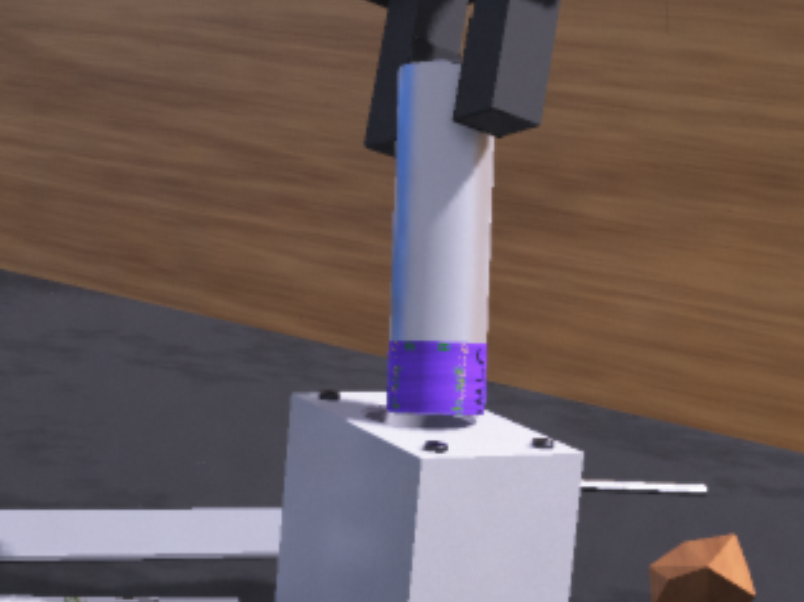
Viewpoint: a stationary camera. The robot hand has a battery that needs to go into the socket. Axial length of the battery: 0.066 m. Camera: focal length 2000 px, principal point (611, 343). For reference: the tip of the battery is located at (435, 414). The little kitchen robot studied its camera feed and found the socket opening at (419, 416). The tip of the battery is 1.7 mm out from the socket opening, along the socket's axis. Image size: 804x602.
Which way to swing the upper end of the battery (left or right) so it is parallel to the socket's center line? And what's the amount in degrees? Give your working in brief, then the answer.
Tip at (435, 414)
50 mm back along its center line: (444, 148)
If it were straight, that would be at (459, 148)
The difference has a component of 14.3 px left
At about 5.4 px/mm, that's 14.3 / 5.4 = 2.6 mm
Its upper end leans asin(2.6 / 50) = 3° that way, so its tip points right
So: Right, 3°
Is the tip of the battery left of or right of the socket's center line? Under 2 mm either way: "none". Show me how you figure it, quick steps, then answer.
Tip at (435, 414), socket at (419, 416)
Gap along the axis ≈ 1.7 mm
Pushed straight in, it lands at (434, 422)
Its miss has a component of 16.0 px right
Scale that way ≈ 5.32 px/mm
Offset = 16.0 / 5.32 = 3.0 mm
So: Right
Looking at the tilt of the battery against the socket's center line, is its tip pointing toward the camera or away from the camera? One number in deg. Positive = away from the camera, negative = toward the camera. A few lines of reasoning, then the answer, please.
If it were straight, the battery would be seen about 79° from end-on
It's seen about 89° from end-on
Its upper end leans 89 - 79 = 10° away from the camera, so its tip points toward the camera
So: -10
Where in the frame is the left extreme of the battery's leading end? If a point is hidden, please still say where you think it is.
(386, 412)
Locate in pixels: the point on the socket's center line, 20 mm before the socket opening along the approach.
(428, 312)
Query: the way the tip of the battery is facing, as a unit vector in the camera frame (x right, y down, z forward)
[-0.03, 1.00, -0.02]
